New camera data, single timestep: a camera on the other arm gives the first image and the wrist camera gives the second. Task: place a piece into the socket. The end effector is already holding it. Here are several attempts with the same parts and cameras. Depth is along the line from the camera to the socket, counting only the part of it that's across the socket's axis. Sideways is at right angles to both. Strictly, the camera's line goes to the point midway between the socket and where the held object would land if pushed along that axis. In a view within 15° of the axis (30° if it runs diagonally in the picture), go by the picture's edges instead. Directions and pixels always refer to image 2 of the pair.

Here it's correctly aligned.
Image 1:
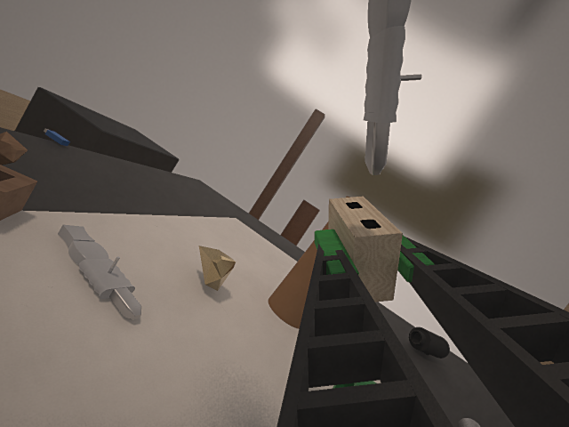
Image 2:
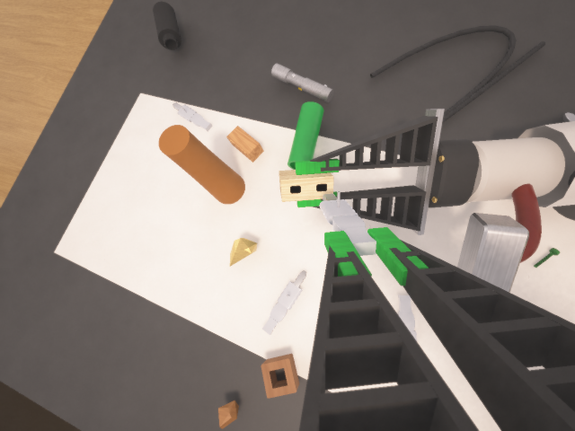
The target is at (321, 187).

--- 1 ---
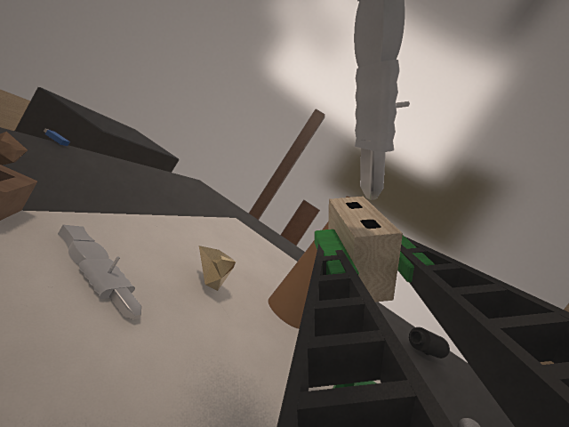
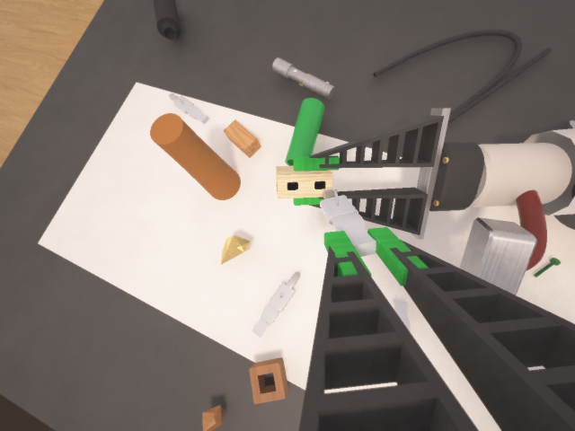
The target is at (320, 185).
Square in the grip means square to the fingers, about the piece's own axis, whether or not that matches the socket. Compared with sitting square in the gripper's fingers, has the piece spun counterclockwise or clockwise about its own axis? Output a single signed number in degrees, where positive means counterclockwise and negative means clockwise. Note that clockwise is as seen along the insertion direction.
+9.6
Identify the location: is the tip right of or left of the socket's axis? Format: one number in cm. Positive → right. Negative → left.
+0.3
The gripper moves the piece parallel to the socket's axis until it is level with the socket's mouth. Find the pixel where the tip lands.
(323, 187)
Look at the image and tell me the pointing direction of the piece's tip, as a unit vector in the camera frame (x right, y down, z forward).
[-0.08, -0.42, 0.90]

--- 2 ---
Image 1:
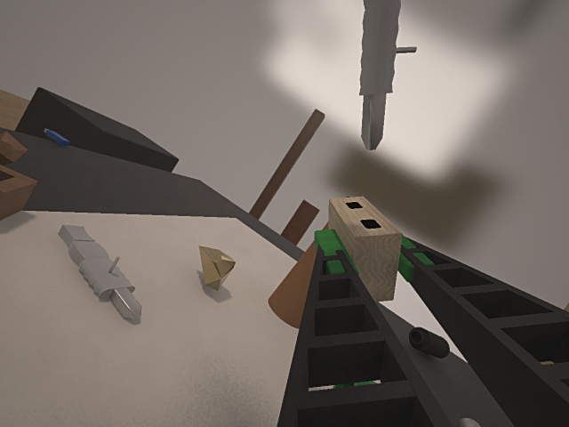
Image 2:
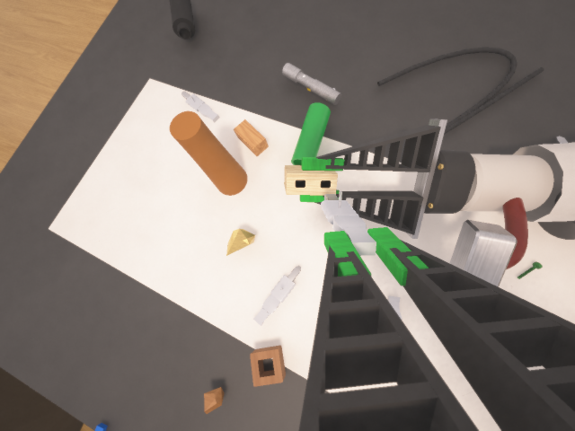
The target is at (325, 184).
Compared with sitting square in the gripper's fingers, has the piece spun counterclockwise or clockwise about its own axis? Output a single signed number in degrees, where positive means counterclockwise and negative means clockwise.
-3.3
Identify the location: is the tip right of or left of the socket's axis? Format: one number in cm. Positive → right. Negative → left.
-0.4
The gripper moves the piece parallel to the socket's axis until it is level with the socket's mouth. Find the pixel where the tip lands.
(321, 184)
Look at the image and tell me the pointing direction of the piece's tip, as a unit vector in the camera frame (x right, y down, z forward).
[-0.06, -0.38, 0.92]

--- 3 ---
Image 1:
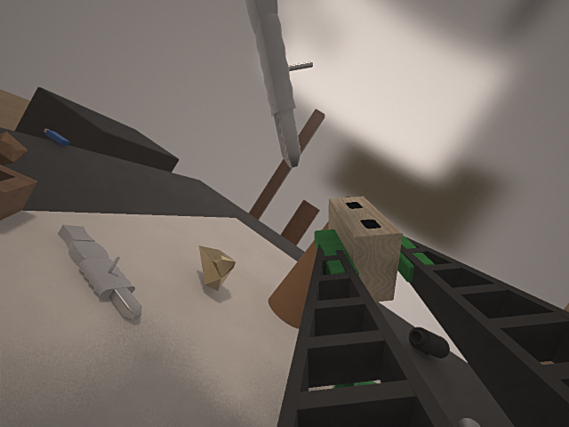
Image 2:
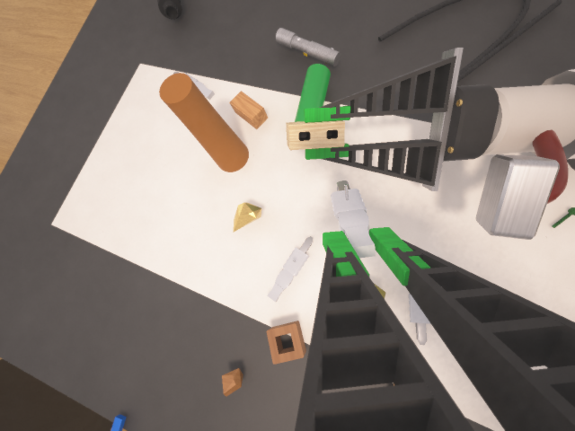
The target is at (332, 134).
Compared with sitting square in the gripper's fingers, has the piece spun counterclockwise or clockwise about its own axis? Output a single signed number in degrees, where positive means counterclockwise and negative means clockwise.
+9.4
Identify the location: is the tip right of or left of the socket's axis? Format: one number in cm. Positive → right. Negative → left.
+0.3
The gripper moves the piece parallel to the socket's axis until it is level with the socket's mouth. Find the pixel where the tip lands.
(332, 173)
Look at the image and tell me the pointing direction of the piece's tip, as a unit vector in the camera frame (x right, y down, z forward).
[0.06, -0.52, 0.85]

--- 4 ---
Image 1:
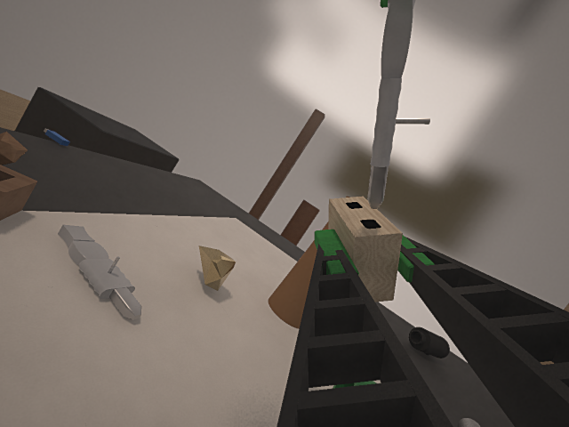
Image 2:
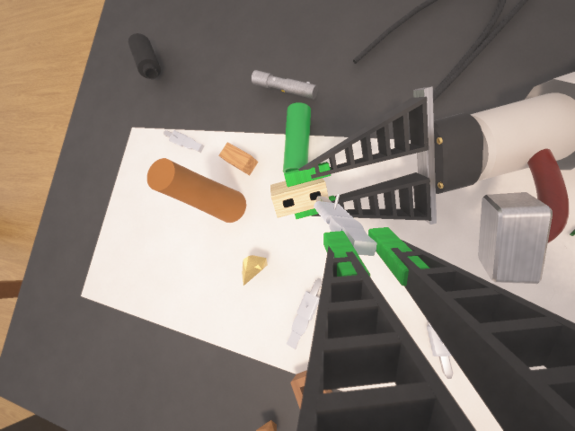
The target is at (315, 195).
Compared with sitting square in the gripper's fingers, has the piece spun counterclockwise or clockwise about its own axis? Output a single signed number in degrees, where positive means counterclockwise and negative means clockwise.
-13.6
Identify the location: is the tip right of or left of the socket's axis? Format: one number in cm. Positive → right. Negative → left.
+0.2
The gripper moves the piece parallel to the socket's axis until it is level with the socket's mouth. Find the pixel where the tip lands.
(318, 195)
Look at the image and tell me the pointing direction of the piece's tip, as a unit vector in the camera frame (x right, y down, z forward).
[-0.14, -0.35, 0.92]

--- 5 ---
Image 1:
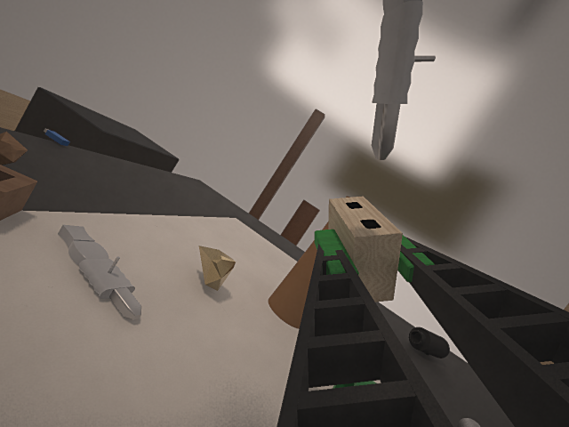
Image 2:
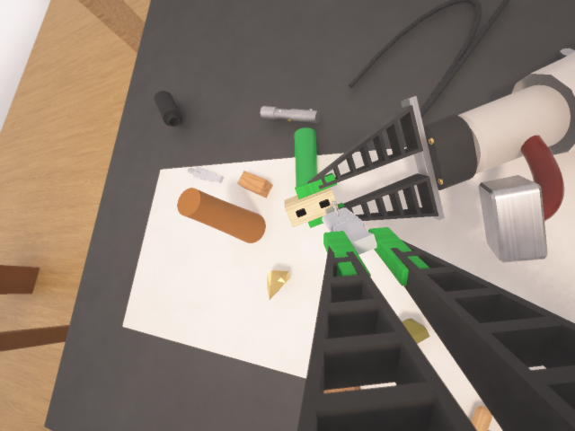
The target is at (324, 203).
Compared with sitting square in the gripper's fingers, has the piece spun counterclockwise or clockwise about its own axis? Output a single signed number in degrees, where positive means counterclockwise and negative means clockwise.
+18.0
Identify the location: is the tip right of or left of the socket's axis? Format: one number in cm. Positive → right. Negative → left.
-0.1
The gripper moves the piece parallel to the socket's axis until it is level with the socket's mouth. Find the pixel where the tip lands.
(323, 201)
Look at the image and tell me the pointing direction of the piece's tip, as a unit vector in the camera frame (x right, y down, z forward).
[-0.04, -0.23, 0.97]
